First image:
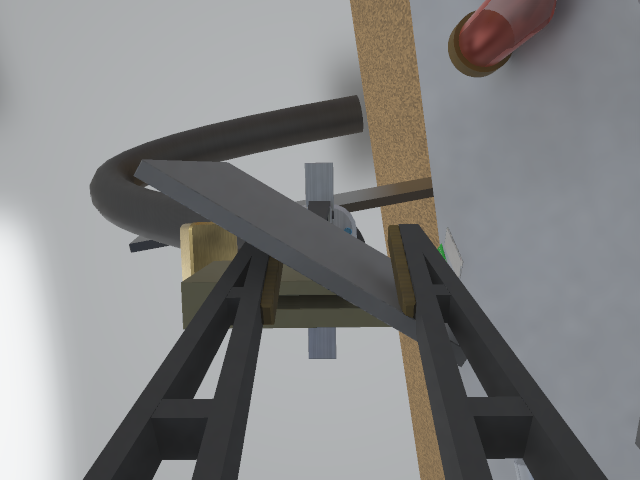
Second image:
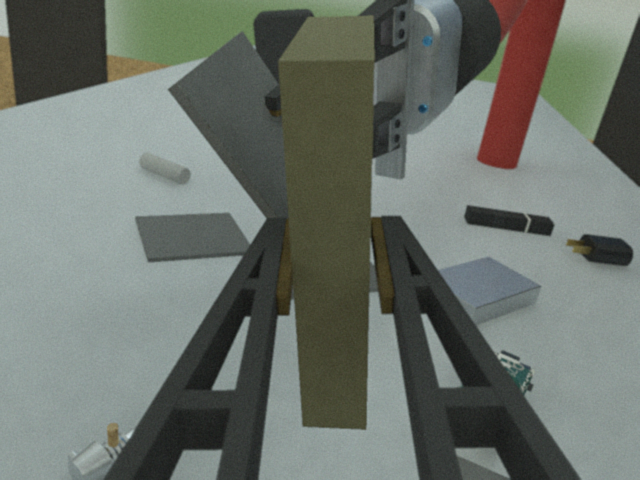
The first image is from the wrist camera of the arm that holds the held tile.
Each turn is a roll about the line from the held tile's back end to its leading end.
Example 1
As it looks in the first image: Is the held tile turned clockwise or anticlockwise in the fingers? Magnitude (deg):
clockwise, 32 degrees
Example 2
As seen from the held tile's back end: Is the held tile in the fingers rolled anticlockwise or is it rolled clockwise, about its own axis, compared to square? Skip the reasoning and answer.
clockwise
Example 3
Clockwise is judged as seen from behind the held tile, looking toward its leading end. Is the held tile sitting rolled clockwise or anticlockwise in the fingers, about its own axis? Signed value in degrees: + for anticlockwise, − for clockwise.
-32
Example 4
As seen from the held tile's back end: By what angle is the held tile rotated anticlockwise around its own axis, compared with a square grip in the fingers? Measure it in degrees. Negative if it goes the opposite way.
-32
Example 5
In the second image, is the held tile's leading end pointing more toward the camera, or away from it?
toward
